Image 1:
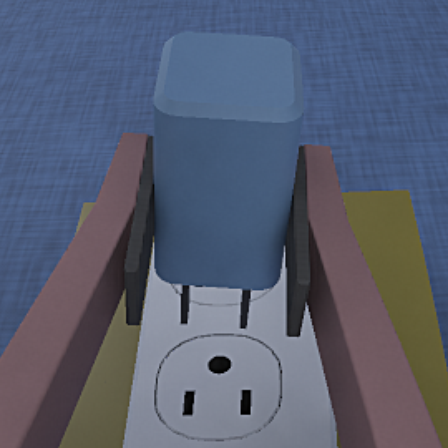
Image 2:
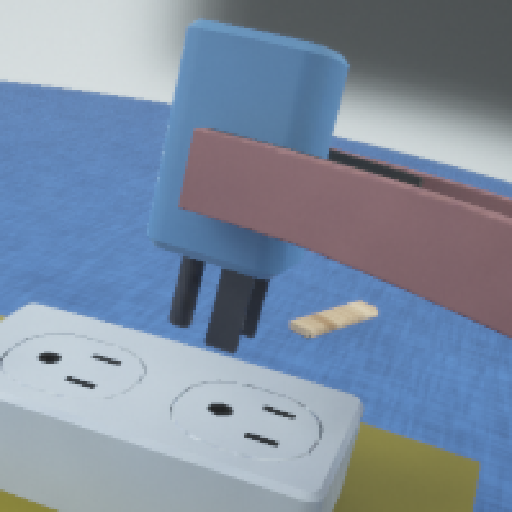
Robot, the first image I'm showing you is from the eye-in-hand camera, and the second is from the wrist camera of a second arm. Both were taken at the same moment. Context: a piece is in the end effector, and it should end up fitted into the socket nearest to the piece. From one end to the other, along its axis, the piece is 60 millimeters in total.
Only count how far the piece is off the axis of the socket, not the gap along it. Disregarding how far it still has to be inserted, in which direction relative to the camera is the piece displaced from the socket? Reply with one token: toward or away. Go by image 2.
away

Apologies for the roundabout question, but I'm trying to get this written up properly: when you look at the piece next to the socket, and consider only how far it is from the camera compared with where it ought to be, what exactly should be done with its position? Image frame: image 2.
Move it closer to the camera

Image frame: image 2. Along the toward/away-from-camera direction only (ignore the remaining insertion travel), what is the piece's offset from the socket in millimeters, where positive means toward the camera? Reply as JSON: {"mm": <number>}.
{"mm": -3}

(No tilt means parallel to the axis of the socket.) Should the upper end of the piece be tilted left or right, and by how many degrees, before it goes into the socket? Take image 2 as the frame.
Left, 4.6 degrees

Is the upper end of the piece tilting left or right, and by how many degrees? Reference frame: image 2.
Right, 4.6 degrees

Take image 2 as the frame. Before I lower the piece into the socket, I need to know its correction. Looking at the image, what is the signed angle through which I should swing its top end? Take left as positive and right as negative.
4.6°

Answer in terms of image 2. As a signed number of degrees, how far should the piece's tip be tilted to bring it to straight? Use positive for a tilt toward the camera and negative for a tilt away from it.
-6.5°

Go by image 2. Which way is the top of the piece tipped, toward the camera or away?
away

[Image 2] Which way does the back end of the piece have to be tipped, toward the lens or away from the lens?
Toward the lens

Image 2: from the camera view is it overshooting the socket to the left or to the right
to the left

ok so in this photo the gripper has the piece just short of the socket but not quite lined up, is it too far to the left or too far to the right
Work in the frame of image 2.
too far to the left
